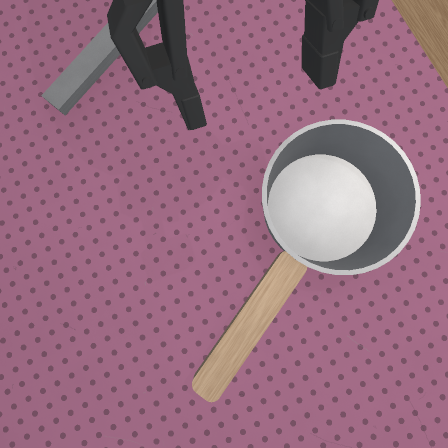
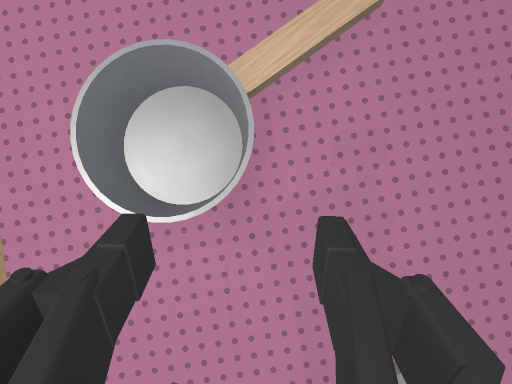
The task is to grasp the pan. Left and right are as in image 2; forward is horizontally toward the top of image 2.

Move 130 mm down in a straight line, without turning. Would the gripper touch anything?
Yes.
